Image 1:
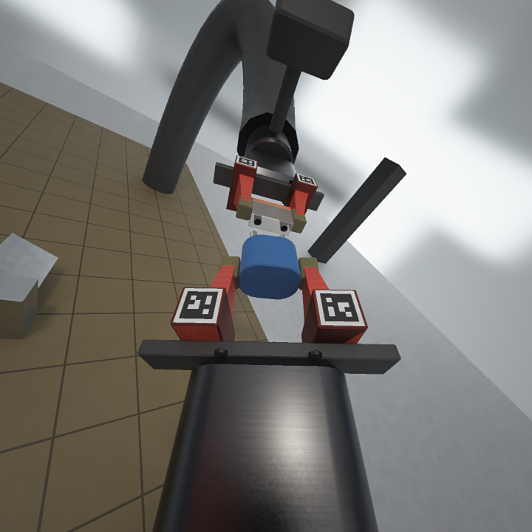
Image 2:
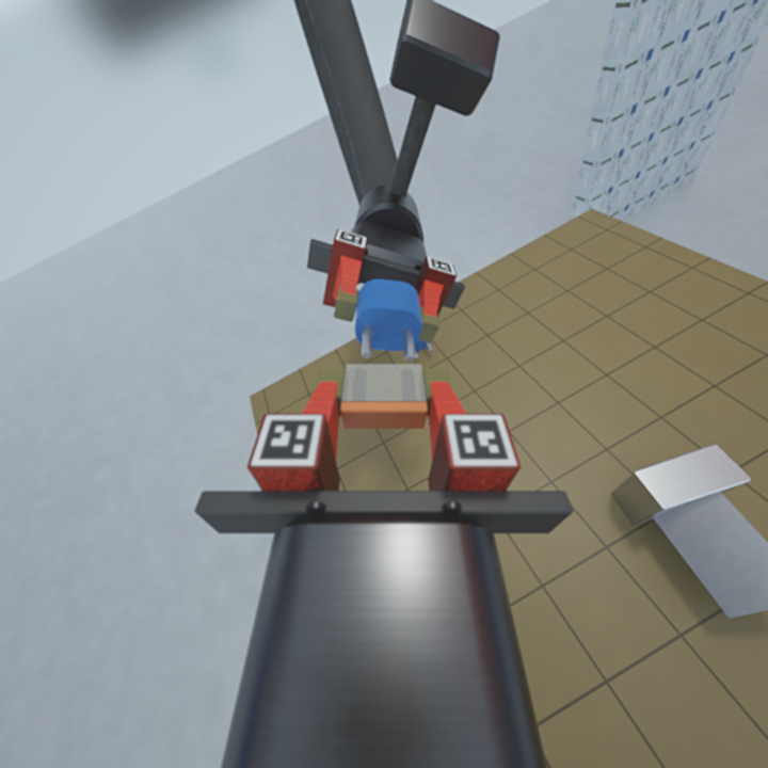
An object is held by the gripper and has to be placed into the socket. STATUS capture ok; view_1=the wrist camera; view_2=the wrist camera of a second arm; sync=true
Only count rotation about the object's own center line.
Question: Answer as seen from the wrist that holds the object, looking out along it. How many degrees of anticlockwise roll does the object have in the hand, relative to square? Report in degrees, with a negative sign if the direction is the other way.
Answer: -9

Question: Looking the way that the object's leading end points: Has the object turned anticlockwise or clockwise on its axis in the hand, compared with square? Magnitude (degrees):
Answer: Clockwise, 9°

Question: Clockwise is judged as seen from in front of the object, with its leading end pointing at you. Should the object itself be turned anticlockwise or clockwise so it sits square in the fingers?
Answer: Clockwise

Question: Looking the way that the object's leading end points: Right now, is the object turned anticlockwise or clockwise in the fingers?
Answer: Clockwise
